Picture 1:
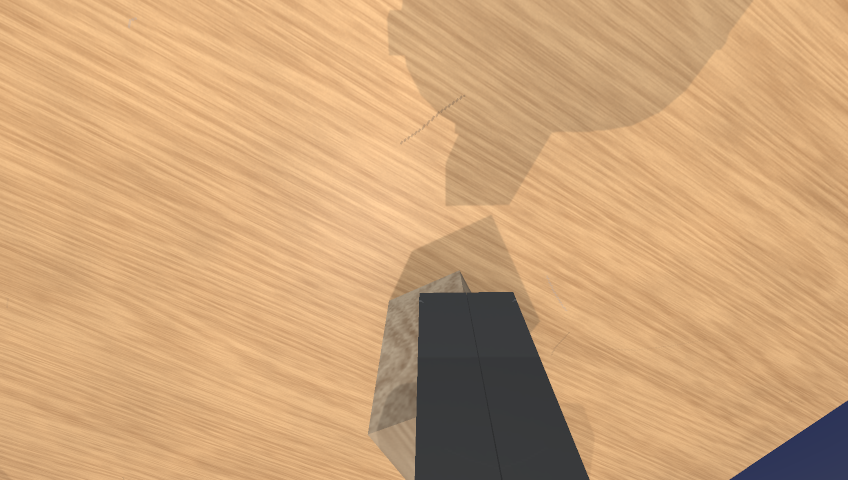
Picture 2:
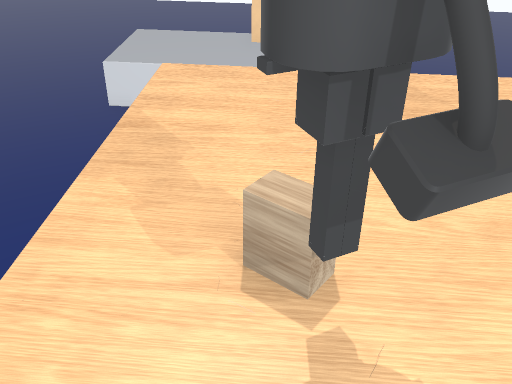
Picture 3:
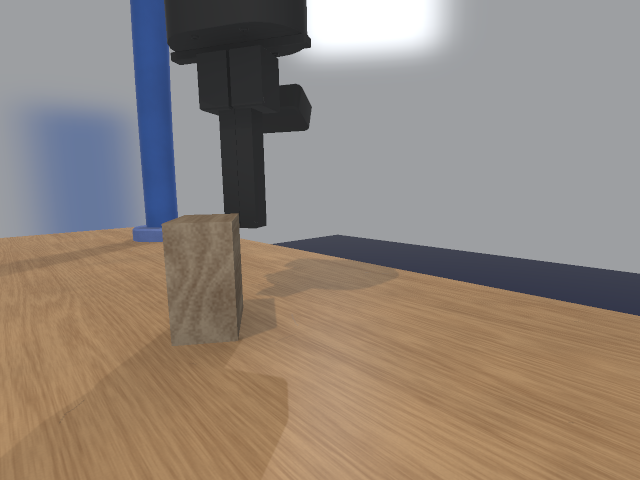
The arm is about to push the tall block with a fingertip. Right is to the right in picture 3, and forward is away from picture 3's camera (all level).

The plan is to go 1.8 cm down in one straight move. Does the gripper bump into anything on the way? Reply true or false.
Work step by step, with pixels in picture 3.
Path of the gripper's tip: [246, 226] to [247, 251]
Height above the table: 5.4 cm to 3.6 cm
Nothing is in the way.
Answer: false
